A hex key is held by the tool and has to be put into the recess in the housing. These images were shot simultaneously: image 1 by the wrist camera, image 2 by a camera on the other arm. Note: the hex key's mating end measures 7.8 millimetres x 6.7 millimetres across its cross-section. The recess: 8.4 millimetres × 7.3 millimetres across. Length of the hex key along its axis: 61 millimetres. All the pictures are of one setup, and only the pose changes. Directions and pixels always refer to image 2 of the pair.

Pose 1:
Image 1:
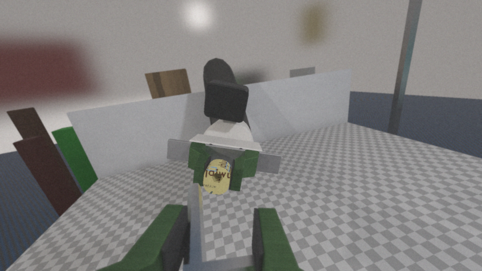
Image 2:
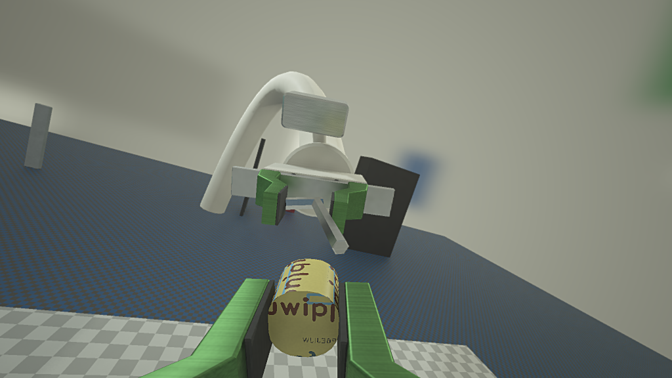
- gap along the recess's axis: 2.1 cm

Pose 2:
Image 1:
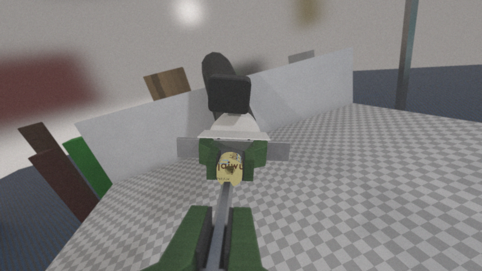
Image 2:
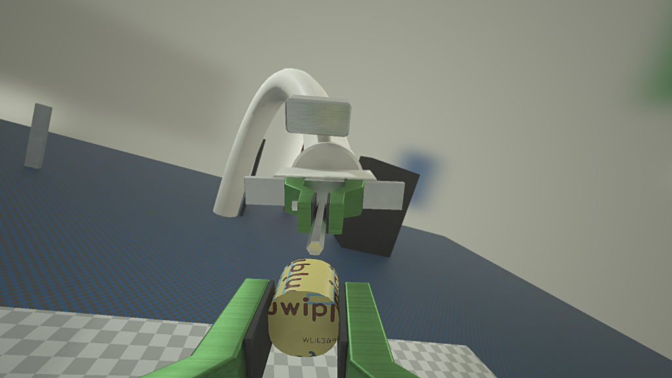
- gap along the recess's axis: 2.3 cm

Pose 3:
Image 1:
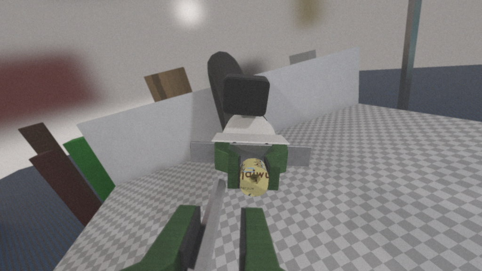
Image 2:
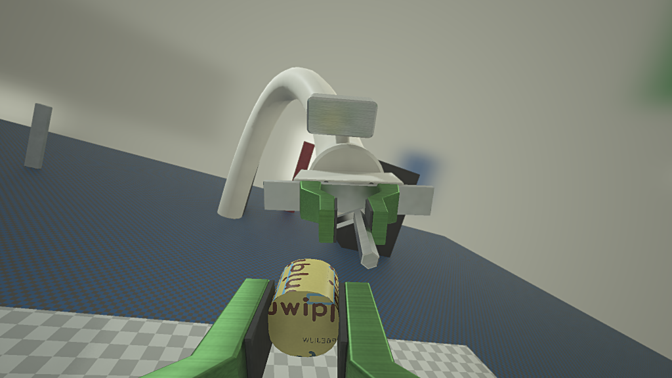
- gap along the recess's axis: 1.1 cm

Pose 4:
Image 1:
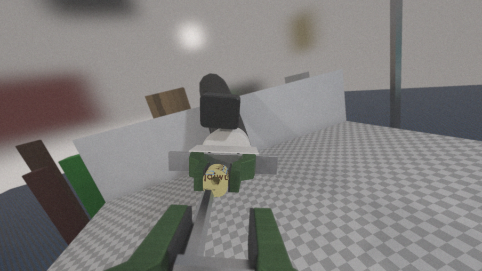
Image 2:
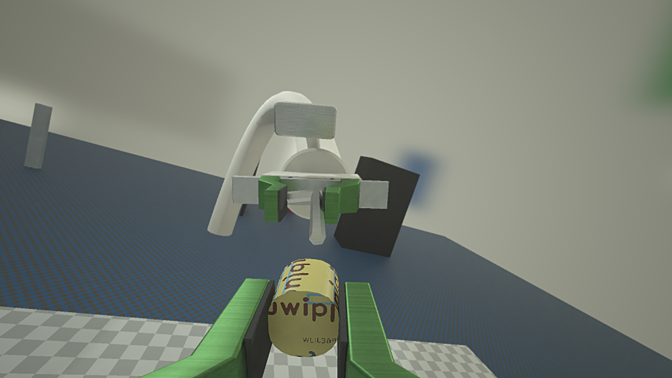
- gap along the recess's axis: 2.8 cm

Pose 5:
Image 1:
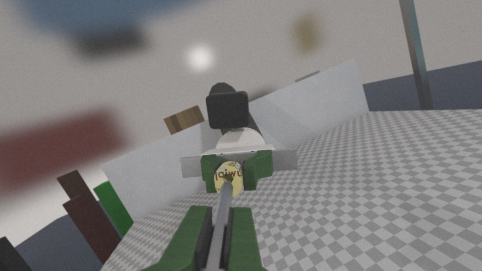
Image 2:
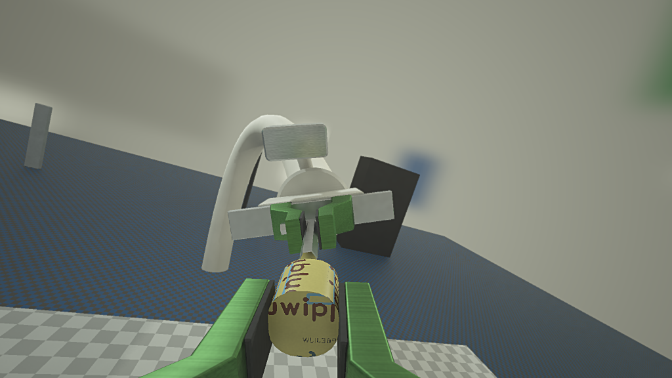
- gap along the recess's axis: 1.5 cm

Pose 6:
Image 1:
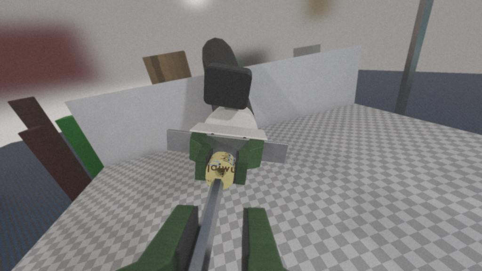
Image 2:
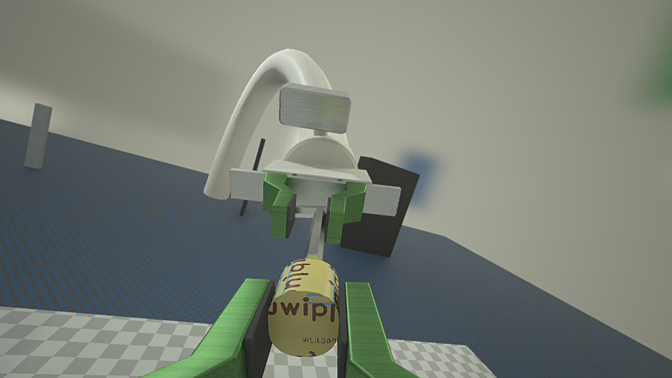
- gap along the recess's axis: 1.3 cm
